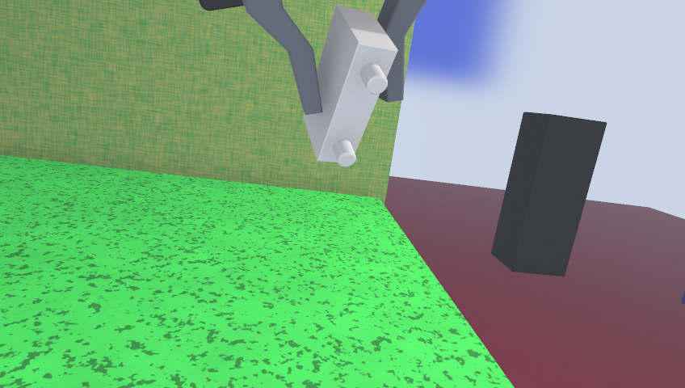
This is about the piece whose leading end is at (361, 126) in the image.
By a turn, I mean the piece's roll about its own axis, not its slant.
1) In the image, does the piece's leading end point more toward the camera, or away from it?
toward
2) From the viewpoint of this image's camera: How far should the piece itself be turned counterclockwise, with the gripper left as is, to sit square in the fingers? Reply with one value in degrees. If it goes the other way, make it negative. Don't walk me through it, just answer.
21
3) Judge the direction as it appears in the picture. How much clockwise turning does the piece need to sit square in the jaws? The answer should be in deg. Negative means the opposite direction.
-21
